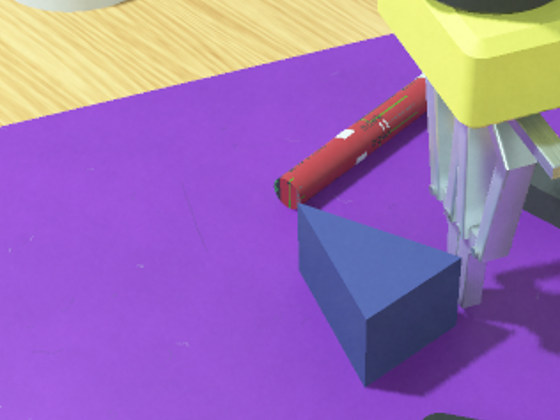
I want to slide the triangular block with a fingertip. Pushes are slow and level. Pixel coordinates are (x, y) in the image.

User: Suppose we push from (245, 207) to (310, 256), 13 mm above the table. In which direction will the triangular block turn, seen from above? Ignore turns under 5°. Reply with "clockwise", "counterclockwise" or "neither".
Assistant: neither
